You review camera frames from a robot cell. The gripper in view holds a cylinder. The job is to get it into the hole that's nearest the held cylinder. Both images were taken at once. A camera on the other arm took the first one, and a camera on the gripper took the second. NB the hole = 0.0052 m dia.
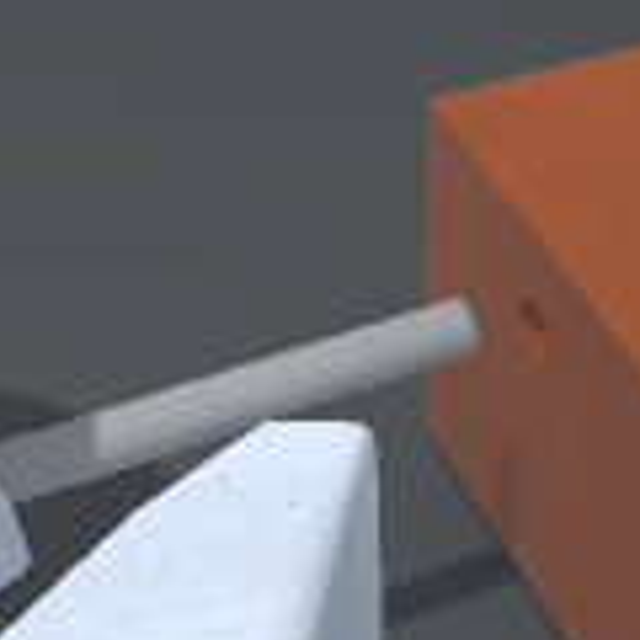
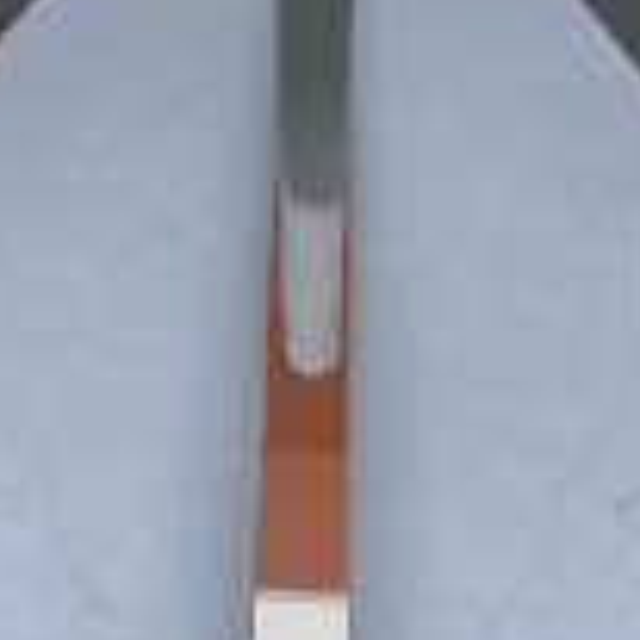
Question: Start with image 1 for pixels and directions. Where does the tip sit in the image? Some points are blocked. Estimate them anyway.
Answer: [464, 325]

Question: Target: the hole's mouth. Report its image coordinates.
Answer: [533, 327]

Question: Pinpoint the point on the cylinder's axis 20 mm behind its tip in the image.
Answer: [228, 401]

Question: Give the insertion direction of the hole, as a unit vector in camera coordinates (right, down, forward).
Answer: [0.87, -0.29, 0.39]

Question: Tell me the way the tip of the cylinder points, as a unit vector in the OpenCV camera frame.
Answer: [0.87, -0.30, 0.39]

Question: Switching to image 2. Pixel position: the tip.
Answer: [311, 352]

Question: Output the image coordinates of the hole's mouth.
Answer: [309, 353]

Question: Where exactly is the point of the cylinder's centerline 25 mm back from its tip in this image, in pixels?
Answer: [312, 217]

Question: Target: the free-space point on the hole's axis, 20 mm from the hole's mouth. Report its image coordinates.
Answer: [311, 255]

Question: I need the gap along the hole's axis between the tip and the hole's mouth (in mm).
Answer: 6

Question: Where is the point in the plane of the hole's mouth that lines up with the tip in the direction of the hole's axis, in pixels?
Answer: [311, 379]

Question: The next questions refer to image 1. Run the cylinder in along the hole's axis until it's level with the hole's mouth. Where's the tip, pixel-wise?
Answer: [534, 303]

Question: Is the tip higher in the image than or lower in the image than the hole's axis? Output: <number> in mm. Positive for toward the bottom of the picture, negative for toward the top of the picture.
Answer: -2

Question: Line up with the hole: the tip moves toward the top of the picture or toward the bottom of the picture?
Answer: down

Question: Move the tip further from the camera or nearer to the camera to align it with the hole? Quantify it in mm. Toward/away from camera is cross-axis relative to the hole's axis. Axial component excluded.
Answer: 2 mm further

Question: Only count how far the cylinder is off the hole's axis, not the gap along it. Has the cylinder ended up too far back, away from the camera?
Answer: No

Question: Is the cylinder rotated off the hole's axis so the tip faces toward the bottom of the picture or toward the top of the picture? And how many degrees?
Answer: 0°
